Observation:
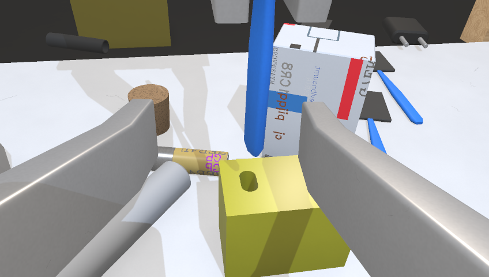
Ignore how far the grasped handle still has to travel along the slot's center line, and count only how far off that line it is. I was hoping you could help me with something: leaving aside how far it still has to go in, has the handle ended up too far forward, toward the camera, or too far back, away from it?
forward

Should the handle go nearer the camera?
No

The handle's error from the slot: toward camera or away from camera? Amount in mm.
Toward camera, 5.7 mm.

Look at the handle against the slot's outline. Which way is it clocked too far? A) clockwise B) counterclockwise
B

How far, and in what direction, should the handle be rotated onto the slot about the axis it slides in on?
26 degrees clockwise

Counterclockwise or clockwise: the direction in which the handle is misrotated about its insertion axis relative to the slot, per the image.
counterclockwise

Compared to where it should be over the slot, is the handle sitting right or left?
right

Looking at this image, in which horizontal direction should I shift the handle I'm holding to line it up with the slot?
To the left.

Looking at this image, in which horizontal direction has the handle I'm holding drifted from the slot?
To the right.
